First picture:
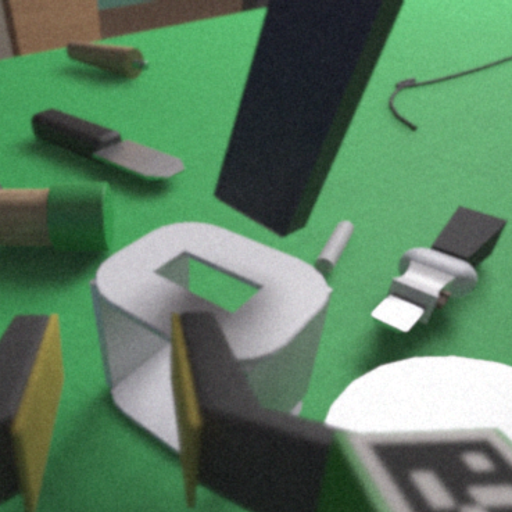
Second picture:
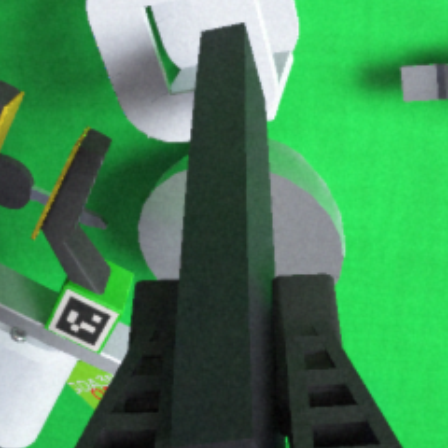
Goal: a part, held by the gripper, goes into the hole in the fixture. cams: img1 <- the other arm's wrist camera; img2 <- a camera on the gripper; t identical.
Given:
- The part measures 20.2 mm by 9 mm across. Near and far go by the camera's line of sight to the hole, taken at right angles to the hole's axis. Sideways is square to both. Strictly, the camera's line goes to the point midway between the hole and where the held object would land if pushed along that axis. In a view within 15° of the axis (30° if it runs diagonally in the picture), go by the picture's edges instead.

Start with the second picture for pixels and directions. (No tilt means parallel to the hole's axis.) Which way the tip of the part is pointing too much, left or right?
It points too much to the left.
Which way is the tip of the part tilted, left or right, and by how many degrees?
Left, 13 degrees
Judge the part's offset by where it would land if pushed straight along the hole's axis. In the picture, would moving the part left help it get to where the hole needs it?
Yes
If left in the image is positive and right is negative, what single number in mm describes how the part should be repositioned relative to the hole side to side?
+12.3 mm
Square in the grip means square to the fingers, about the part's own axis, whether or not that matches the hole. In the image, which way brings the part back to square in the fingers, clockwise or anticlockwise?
clockwise
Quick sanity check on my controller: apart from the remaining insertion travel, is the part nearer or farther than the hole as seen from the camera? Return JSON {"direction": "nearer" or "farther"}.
{"direction": "nearer"}
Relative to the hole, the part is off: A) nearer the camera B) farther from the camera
A
